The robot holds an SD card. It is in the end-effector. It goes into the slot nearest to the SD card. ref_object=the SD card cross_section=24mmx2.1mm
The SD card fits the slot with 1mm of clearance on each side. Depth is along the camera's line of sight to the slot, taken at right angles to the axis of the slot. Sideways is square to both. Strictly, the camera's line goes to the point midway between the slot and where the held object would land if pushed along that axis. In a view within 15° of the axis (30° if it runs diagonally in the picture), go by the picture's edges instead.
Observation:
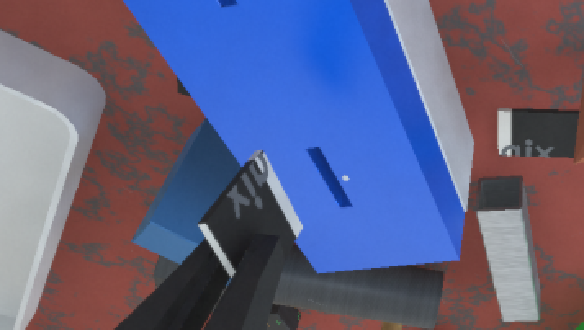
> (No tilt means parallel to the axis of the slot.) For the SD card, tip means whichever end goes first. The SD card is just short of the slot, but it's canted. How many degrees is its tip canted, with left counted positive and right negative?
-6°
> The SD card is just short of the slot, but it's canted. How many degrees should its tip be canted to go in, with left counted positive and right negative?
+6°
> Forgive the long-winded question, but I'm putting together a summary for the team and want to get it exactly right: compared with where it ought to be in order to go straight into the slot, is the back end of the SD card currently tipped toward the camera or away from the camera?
Toward
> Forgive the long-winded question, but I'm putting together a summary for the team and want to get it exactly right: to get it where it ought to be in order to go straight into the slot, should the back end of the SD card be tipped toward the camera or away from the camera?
Away
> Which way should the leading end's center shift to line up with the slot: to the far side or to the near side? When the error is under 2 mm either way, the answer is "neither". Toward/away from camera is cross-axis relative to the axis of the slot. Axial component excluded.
far side
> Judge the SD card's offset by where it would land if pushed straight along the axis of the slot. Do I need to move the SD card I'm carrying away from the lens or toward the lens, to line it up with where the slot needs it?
I need to move it away from the lens.
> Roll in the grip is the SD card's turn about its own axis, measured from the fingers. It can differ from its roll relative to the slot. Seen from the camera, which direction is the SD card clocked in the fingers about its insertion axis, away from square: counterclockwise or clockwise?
counterclockwise
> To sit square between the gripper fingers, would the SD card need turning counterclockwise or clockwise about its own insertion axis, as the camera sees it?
Clockwise
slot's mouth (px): [330, 179]
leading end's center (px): [280, 190]
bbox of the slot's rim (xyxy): [305, 147, 352, 208]
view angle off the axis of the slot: 49°
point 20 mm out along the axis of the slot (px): [313, 230]
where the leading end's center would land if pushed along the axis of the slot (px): [302, 131]
